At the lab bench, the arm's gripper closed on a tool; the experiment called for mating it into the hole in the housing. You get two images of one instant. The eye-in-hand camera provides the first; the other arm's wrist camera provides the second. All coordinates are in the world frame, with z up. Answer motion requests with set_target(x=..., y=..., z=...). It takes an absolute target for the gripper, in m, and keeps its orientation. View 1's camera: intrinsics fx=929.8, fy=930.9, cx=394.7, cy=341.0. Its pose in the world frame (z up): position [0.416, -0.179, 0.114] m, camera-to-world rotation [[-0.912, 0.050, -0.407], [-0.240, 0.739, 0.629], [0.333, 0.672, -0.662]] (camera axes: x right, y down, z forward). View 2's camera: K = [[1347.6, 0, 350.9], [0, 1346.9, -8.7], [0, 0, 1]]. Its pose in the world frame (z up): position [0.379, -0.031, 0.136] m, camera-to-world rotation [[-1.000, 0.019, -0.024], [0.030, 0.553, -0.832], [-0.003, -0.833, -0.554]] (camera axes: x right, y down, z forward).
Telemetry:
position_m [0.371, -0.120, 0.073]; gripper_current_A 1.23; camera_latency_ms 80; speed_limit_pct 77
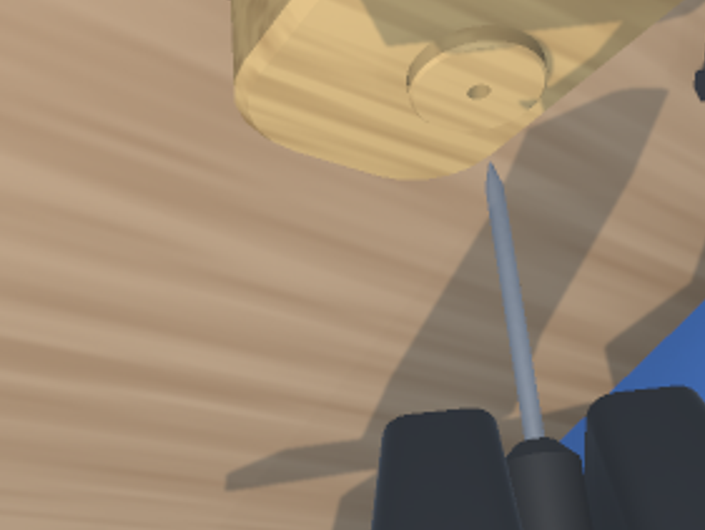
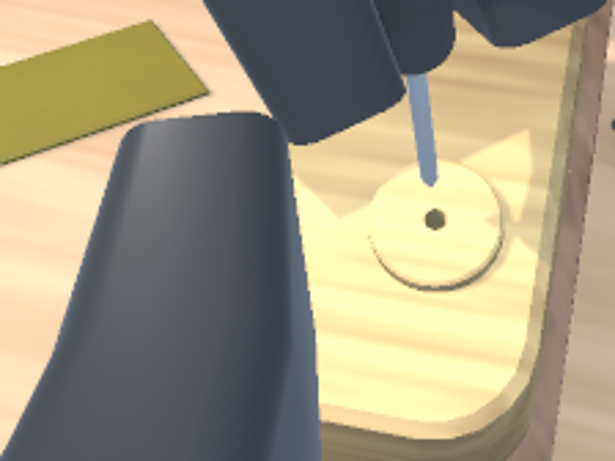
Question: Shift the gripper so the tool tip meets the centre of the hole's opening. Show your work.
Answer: Now at [0.371, -0.120, 0.073]
Move by [-0.001, -0.004, -0.008]
x: 0.371 - 0.001 = 0.370
y: -0.120 - 0.004 = -0.124
z: 0.073 - 0.008 = 0.065
Answer: set_target(x=0.370, y=-0.124, z=0.065)
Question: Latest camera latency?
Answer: 80 ms
